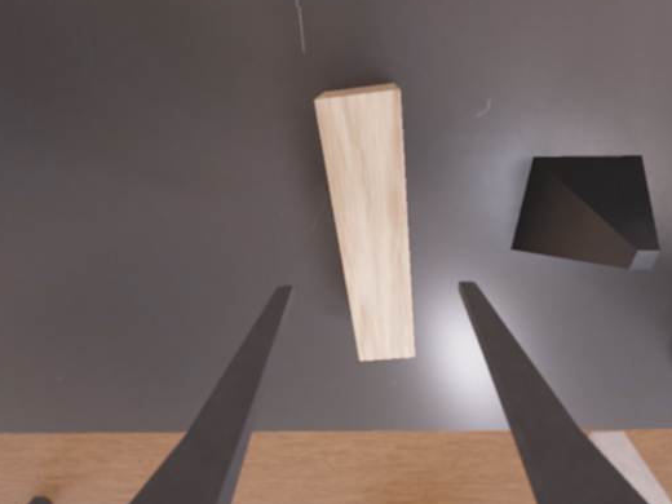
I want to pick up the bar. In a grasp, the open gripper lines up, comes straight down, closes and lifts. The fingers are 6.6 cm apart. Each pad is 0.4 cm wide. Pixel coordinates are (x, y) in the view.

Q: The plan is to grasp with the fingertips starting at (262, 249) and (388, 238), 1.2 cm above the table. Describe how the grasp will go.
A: A finger hits the bar on the way in.
